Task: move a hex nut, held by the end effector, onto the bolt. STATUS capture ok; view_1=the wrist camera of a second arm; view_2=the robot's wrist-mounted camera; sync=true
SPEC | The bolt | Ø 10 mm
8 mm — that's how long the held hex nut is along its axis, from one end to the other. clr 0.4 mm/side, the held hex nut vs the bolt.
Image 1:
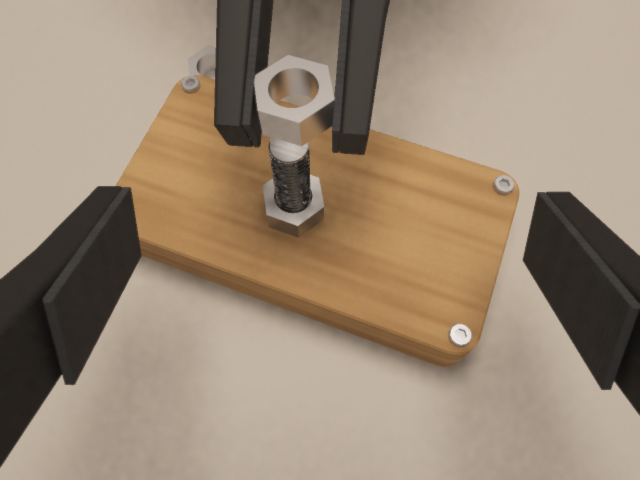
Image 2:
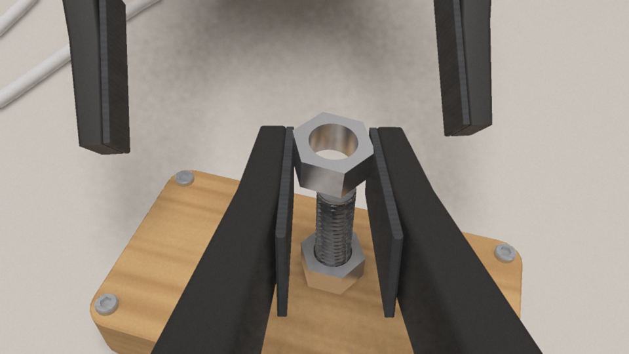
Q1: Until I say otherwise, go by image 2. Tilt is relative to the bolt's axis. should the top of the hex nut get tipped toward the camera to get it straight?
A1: no
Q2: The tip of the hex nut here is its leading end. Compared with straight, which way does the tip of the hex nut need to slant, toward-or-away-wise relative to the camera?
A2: Toward the camera
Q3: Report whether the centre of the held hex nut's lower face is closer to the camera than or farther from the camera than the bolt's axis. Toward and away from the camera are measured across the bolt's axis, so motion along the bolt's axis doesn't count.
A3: Closer
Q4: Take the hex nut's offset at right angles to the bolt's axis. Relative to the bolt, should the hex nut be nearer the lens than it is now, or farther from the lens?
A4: Farther
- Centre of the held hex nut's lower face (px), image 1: (296, 113)
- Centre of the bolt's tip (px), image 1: (288, 145)
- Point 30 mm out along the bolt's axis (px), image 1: (281, 58)
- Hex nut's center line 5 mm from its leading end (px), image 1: (294, 98)
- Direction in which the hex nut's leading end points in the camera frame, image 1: [0.05, 0.44, 0.90]
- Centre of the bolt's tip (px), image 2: (336, 188)
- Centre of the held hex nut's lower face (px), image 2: (330, 167)
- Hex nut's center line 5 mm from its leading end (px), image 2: (332, 152)
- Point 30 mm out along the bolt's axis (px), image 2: (342, 89)
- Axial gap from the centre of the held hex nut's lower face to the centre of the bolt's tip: 9.6 mm
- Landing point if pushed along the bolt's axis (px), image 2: (328, 195)
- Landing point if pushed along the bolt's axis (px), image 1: (297, 137)
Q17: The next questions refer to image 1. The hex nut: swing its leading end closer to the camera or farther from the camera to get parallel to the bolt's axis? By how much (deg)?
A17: 3.0° farther
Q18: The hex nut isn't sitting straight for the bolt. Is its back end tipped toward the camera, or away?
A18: Away
